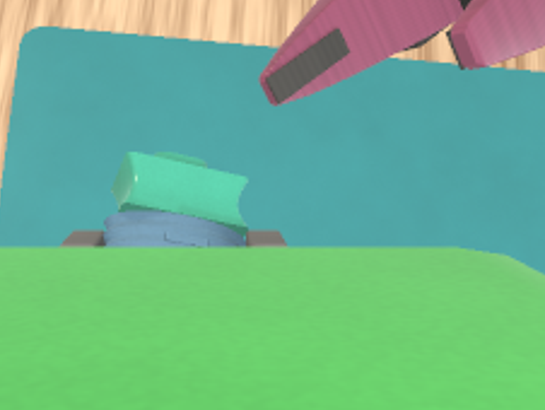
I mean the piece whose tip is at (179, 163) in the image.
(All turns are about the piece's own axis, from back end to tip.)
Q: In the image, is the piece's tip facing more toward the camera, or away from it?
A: away

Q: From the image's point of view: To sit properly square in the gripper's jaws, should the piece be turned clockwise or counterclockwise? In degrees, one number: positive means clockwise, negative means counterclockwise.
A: -19

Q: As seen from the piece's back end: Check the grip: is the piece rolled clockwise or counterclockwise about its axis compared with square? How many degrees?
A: clockwise, 19°

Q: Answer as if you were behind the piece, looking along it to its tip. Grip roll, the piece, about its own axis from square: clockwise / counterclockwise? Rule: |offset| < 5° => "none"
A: clockwise

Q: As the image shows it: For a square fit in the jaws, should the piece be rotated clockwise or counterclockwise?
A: counterclockwise
